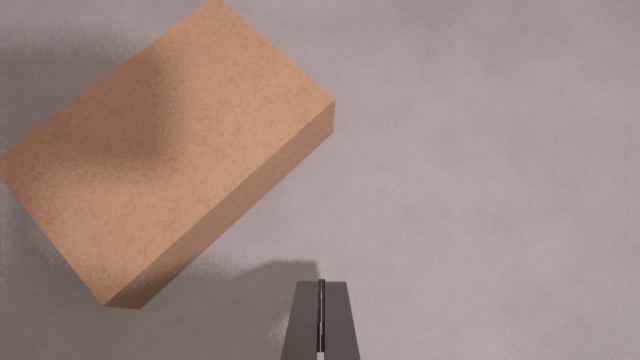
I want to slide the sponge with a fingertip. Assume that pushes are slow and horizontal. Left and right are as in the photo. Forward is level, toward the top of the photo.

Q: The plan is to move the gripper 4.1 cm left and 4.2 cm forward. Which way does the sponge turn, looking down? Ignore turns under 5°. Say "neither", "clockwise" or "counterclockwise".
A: neither

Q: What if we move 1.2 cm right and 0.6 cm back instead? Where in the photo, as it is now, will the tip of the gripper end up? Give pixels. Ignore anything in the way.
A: (359, 313)
